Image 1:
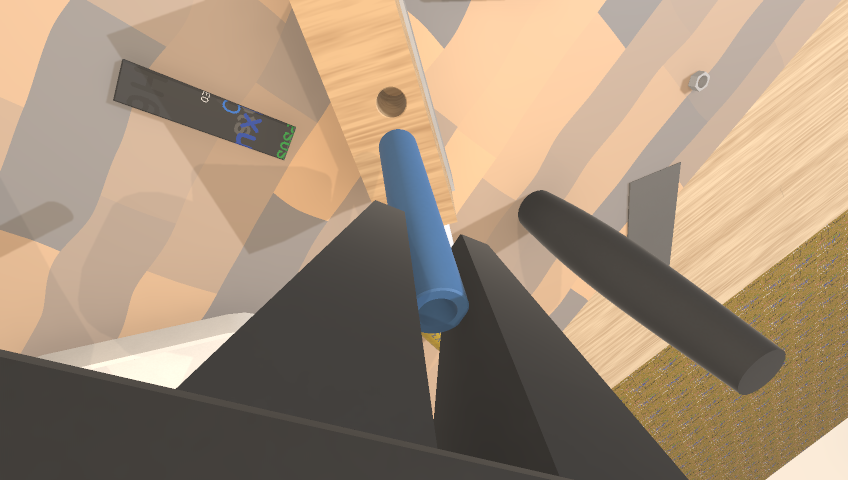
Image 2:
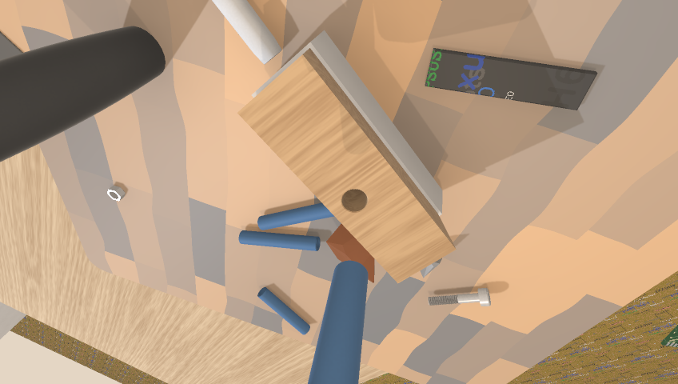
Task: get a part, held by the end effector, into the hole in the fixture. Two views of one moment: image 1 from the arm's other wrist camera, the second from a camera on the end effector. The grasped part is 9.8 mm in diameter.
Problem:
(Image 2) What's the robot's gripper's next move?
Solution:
Tilt the part's back end 8° right, pivoting on its tip. Move the part 3 mm right and 1 mm closer to the camera. Then slide it straight in.
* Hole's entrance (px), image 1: (391, 102)
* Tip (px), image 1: (398, 147)
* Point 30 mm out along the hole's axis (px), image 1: (387, 134)
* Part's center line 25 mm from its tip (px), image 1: (410, 199)
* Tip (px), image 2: (350, 274)
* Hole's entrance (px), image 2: (354, 200)
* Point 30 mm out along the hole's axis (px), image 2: (358, 247)
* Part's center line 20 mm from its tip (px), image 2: (341, 331)
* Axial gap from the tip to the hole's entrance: 41 mm
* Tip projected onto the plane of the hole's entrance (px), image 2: (347, 204)
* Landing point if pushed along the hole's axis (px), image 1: (400, 101)
